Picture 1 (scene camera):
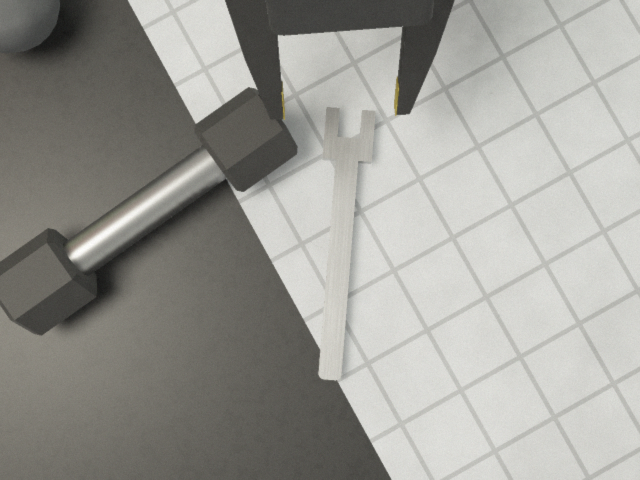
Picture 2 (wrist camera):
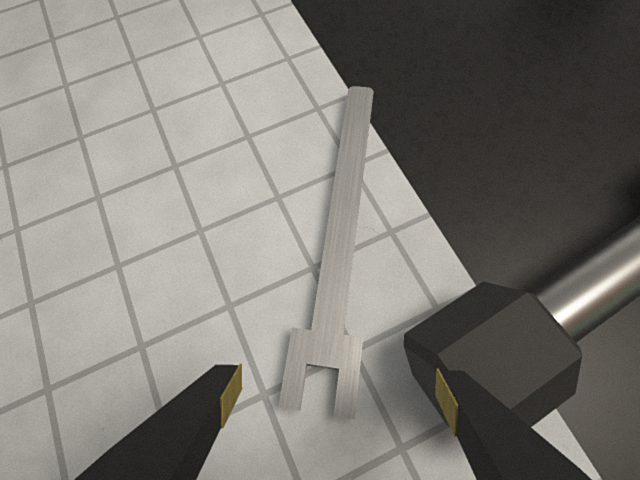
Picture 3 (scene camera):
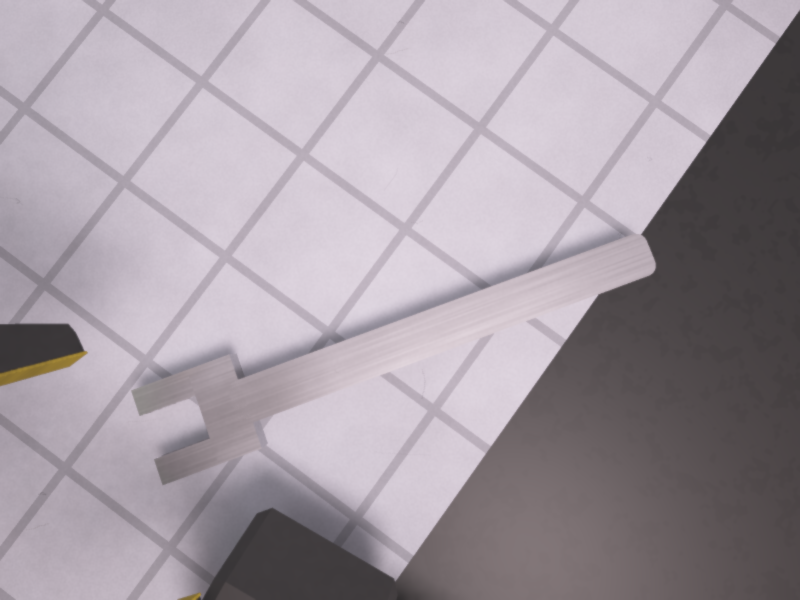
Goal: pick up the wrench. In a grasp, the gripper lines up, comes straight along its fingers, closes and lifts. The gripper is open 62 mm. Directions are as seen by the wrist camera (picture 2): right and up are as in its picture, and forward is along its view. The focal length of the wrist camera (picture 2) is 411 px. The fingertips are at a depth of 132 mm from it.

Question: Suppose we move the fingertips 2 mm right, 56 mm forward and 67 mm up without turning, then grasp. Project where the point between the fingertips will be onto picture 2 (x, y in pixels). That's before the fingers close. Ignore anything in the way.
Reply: (337, 191)

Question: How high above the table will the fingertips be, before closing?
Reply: 18 mm

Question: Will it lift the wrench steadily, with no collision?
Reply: No
